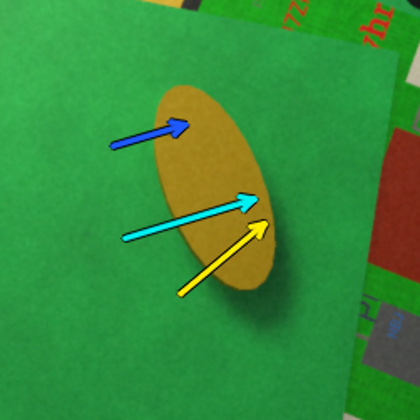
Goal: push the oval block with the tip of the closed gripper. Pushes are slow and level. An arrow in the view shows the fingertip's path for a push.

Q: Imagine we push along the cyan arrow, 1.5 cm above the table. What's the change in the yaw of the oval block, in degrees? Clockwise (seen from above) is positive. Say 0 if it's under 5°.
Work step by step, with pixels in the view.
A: The push goes from (124, 238) to (254, 199).
In the view, it goes mostly right.
The center of mass is at (212, 187).
The push's line passes below the center of mass.
Pushing right, below the center of mass, turns it counterclockwise.
Answer: -42
